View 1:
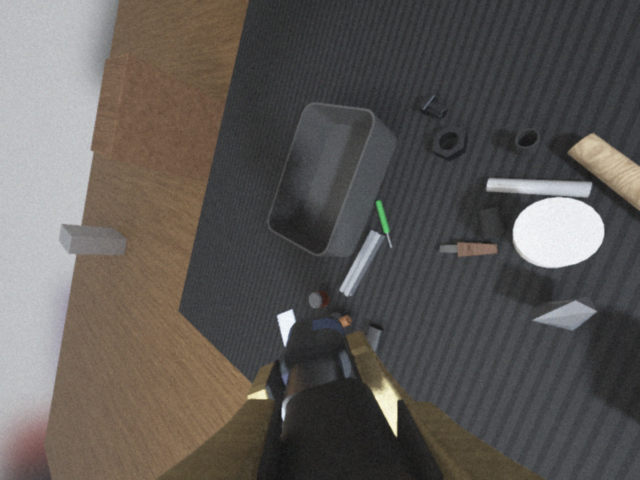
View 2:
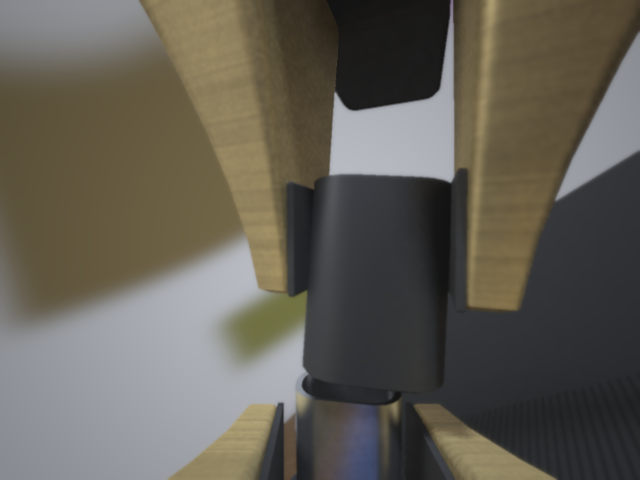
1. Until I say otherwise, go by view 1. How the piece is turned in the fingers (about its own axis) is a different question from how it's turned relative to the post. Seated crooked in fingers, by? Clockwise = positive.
-16°

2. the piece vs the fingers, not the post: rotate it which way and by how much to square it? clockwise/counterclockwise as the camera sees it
clockwise, 16°

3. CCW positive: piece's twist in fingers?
+16°

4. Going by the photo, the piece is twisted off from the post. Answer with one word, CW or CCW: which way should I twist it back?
CW

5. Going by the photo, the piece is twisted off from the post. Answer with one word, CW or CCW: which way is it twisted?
CCW

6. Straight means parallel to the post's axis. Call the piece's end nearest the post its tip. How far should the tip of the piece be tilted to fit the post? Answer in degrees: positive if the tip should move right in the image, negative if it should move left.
+3°

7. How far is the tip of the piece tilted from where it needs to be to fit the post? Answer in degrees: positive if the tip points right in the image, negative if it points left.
-3°

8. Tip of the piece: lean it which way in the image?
Right

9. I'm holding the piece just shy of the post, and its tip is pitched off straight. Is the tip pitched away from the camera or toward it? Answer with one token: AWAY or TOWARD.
AWAY

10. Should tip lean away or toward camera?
toward

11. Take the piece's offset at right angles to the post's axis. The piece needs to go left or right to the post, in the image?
Left
